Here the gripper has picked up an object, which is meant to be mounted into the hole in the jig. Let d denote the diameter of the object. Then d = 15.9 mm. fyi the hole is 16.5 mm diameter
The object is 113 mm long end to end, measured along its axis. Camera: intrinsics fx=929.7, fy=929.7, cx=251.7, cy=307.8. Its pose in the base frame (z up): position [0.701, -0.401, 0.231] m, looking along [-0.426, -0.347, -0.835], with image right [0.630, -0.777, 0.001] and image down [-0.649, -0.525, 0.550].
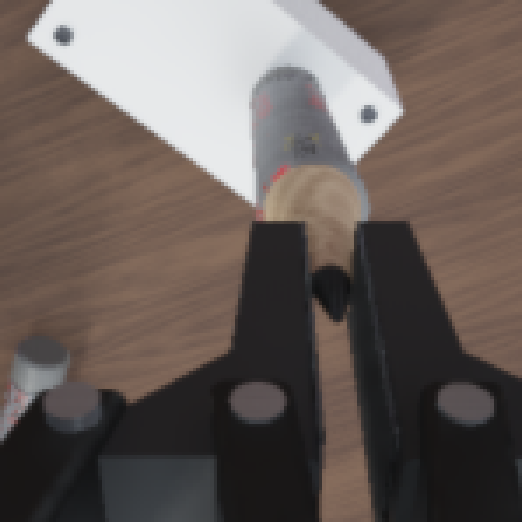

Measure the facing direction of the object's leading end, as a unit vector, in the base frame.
[-0.14, -0.10, -0.99]

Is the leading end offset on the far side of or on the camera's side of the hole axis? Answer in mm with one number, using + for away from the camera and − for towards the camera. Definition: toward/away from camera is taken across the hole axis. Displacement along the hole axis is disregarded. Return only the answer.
-1.1

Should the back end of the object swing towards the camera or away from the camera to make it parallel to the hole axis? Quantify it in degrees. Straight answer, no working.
away, 10°

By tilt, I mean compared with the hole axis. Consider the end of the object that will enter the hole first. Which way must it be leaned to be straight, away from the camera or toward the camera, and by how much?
Toward the camera, 10°

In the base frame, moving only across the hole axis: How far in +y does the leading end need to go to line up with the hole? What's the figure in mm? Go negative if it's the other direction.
-1.1

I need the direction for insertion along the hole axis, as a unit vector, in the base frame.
[0.00, 0.00, -1.00]

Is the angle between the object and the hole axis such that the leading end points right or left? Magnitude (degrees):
left, 2°
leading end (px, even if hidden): (286, 103)
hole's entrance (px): (287, 102)
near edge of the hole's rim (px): (284, 65)
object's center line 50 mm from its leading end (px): (300, 162)
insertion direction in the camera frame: [0.00, -0.55, 0.84]
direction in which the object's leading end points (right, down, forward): [-0.01, -0.40, 0.92]
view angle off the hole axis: 21°
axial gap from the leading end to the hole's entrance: 3.4 mm
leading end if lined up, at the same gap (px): (288, 108)
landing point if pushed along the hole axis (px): (285, 97)
